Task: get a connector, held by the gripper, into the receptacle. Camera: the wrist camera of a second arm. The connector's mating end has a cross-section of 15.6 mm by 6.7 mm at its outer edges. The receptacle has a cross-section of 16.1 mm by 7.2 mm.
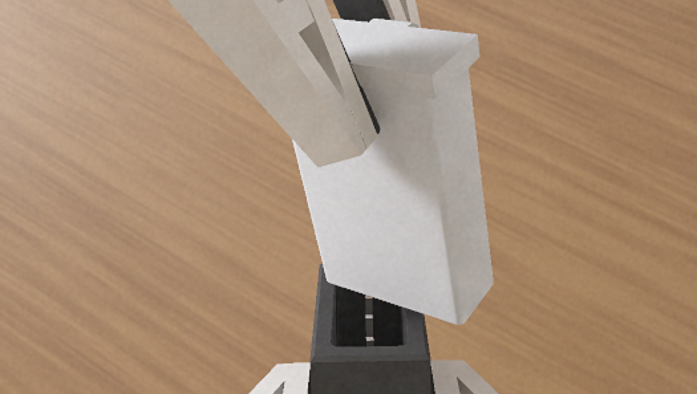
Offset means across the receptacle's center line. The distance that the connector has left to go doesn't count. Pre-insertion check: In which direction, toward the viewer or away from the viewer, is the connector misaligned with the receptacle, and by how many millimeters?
Toward the viewer, 2 mm

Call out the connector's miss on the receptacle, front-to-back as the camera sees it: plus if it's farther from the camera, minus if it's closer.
-2 mm

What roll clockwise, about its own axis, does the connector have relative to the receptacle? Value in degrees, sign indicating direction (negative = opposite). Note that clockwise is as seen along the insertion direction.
-54

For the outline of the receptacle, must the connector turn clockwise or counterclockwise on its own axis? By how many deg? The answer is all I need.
Clockwise, 54°

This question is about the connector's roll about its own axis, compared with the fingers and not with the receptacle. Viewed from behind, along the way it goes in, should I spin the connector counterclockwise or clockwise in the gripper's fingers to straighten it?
counterclockwise

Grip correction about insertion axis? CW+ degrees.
-15°

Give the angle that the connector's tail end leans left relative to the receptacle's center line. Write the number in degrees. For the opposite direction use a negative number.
8

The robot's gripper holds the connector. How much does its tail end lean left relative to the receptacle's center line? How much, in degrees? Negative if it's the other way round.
8

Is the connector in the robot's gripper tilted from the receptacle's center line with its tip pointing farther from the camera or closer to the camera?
Farther

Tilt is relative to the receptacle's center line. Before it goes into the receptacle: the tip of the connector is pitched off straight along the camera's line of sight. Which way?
Away from the lens
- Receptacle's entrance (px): [368, 303]
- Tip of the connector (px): [408, 283]
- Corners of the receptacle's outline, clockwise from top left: [335, 268], [401, 266], [409, 345], [330, 347]
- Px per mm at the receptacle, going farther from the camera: 4.9
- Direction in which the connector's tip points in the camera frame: [0.17, 0.85, 0.50]
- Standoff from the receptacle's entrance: 3 mm
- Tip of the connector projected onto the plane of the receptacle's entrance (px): [408, 311]
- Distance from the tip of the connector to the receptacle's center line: 4 mm
